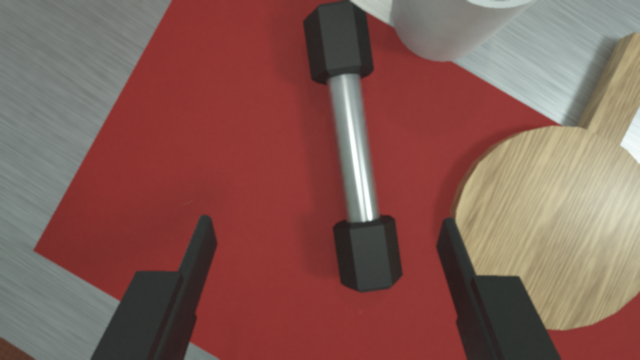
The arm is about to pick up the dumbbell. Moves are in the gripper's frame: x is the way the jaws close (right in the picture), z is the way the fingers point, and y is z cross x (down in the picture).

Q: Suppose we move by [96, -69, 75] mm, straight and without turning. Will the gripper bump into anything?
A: No.

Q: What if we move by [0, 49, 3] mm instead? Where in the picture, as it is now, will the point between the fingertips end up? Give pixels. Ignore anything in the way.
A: [325, 295]

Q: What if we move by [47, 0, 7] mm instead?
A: [433, 220]

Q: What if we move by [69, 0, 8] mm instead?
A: [482, 220]

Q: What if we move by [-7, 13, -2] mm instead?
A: [310, 255]
